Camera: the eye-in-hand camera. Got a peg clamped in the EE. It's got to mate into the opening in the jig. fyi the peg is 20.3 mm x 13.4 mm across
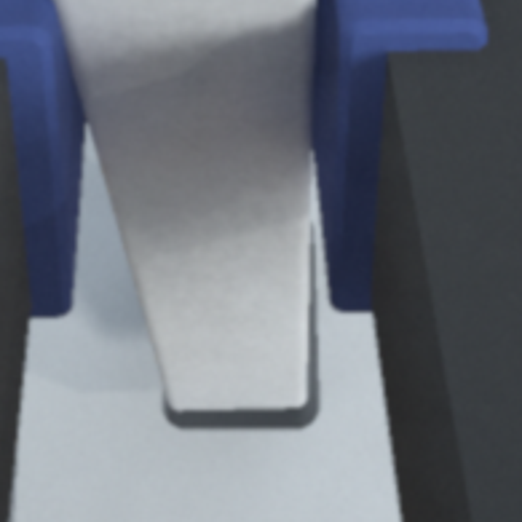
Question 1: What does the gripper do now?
Tilt the peg's back end 3° to the right and 4° toward the bottom of the picture, pivoting on its lower end. Move the peg 0.001 m toward the top of the picture. Then slide it straight in.
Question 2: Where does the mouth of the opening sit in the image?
(239, 317)
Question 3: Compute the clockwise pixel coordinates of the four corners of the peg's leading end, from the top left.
(177, 225), (288, 221), (295, 398), (179, 402)
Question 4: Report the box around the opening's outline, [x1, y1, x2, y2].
[161, 210, 320, 429]
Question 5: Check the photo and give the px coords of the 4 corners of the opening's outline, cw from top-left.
(162, 210), (314, 210), (320, 429), (161, 429)
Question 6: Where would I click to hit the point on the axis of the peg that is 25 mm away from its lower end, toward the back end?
(225, 222)
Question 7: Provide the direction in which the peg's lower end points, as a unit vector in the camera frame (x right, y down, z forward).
[0.06, 0.44, 0.90]
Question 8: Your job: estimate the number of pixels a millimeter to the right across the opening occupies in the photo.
9.6
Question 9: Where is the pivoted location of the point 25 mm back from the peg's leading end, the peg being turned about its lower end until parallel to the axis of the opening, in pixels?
(240, 243)
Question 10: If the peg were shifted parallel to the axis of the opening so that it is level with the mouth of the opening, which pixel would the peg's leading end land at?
(233, 327)
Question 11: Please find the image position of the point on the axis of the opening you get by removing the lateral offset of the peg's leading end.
(241, 298)
